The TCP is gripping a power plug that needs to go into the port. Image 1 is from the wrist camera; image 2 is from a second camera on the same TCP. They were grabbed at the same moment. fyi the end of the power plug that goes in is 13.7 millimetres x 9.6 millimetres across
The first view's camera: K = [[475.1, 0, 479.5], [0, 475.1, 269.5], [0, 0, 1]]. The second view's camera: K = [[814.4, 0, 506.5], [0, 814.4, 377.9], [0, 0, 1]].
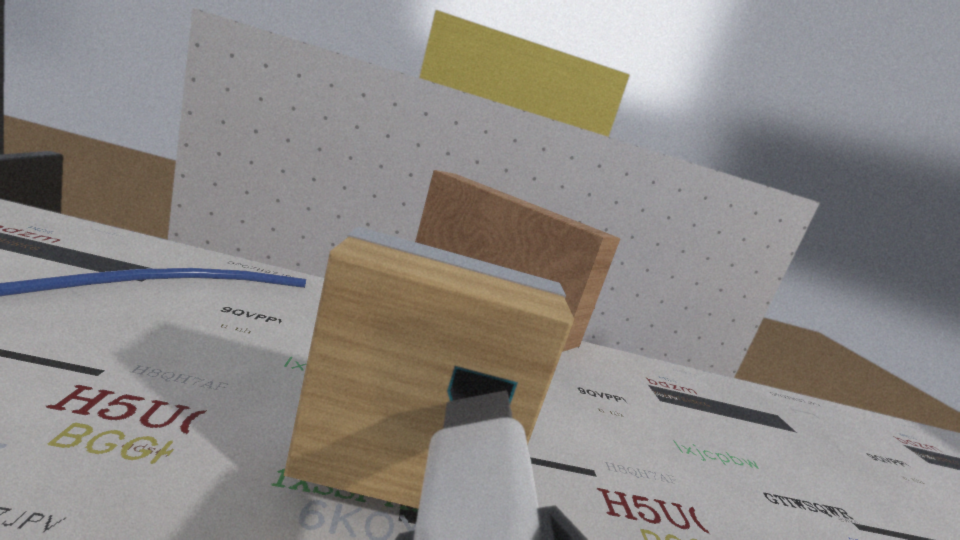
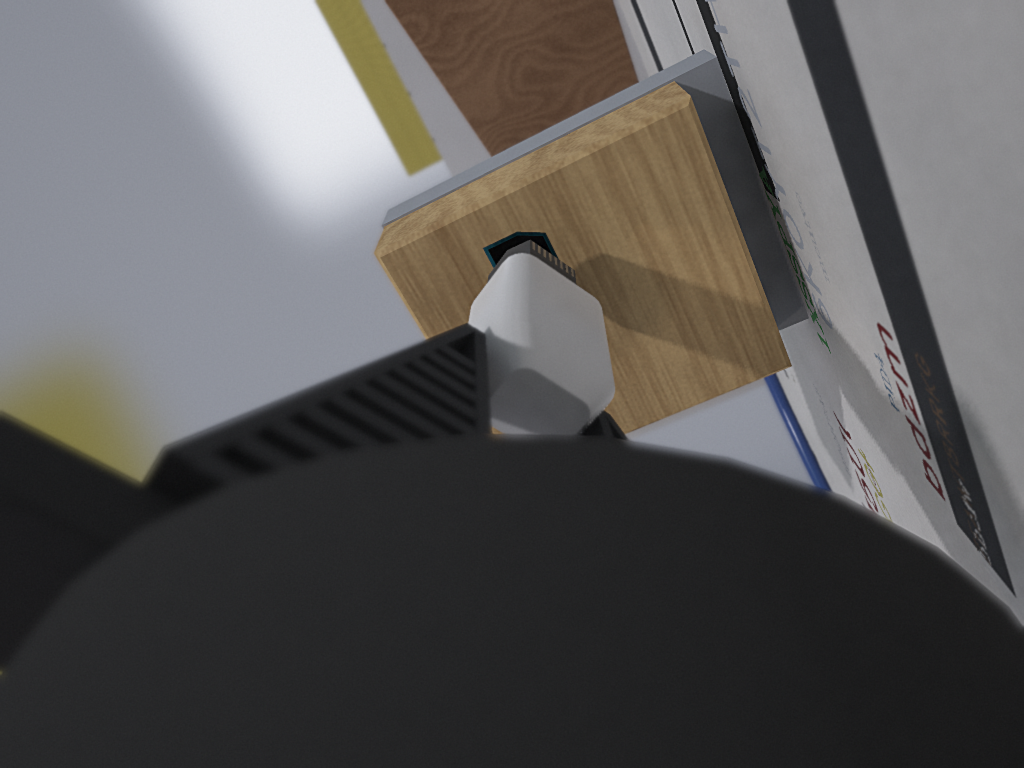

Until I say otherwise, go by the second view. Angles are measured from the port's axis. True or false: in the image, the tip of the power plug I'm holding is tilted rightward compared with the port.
True
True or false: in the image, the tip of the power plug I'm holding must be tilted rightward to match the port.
False
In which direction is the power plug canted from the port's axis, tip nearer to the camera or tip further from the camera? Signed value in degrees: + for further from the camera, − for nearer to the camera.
-1
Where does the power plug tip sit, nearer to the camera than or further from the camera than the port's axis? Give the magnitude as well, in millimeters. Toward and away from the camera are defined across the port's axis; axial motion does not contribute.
1.3 mm nearer
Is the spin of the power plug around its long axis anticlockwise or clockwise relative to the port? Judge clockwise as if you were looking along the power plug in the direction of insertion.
anticlockwise
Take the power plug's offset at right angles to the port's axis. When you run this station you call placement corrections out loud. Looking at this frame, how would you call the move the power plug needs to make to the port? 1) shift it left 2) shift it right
1
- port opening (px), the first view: [479, 394]
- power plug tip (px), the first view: [481, 414]
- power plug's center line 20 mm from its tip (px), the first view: [481, 473]
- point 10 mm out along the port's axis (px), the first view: [479, 419]
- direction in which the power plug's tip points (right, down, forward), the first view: [0.00, -0.25, 0.97]
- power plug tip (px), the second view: [536, 275]
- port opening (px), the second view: [529, 270]
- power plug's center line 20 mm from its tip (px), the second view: [536, 326]
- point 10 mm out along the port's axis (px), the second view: [531, 292]
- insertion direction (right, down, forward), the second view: [0.00, -0.48, 0.88]
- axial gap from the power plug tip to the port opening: 5.7 mm
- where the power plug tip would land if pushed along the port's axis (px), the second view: [535, 263]
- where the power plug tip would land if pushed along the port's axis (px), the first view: [481, 400]
